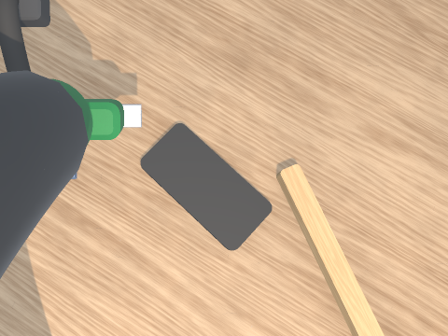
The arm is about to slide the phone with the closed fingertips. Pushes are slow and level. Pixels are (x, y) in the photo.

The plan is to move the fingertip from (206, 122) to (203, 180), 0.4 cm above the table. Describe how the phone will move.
It slides, and turns counterclockwise by about 20° (seen from above).
